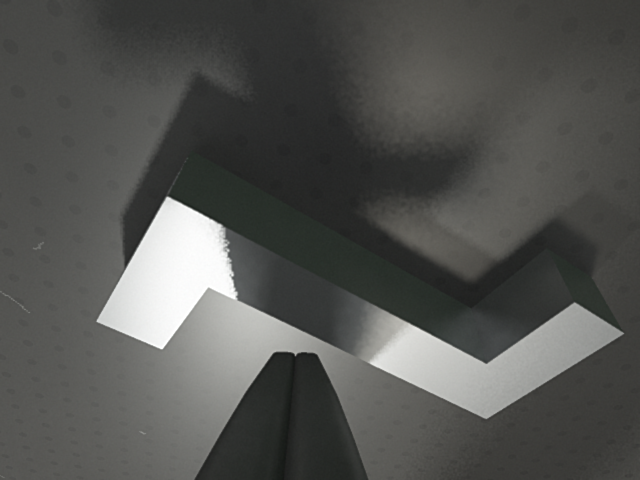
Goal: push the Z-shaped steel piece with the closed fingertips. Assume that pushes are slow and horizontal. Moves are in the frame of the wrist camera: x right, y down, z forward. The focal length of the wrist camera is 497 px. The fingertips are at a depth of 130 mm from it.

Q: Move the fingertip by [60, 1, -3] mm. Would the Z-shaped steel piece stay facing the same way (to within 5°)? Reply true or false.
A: false

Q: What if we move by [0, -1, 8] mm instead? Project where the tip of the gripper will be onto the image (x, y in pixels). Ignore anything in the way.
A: [297, 355]

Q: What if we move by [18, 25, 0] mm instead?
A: [364, 462]

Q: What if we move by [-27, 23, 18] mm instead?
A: [208, 429]

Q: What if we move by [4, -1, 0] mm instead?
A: [311, 362]
